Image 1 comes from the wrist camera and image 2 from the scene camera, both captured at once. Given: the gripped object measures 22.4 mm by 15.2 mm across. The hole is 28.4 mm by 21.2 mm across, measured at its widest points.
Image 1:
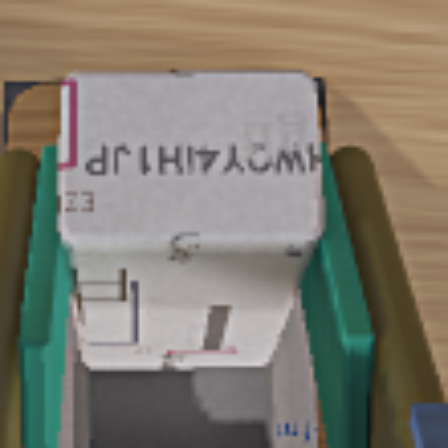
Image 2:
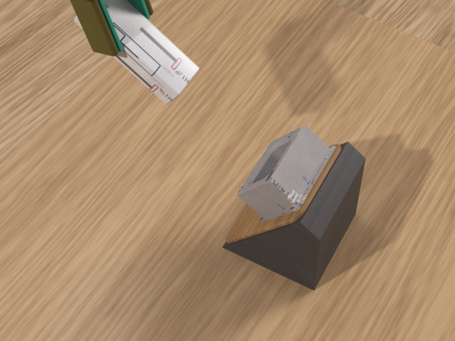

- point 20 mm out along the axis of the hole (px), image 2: [243, 135]
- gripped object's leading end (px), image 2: [183, 86]
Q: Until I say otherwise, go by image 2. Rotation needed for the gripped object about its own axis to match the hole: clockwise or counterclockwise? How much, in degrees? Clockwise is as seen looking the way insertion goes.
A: 0°
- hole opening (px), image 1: [180, 396]
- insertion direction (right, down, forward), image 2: [0.72, 0.65, 0.24]
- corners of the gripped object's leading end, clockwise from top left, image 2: [187, 77], [199, 68], [178, 96], [166, 104]
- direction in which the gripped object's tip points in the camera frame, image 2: [0.72, 0.65, 0.23]
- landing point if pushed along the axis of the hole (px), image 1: [169, 383]
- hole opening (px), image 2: [270, 159]
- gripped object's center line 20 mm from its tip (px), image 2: [154, 60]
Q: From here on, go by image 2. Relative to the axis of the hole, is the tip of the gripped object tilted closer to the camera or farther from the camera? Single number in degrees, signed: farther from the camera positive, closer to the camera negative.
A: 0
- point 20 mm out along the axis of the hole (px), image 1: [183, 375]
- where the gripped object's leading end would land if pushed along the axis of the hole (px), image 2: [266, 163]
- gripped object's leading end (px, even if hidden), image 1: [175, 302]
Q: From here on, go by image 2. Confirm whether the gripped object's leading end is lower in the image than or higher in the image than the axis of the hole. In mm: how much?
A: 3 mm lower
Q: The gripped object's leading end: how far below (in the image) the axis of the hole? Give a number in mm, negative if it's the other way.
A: 3
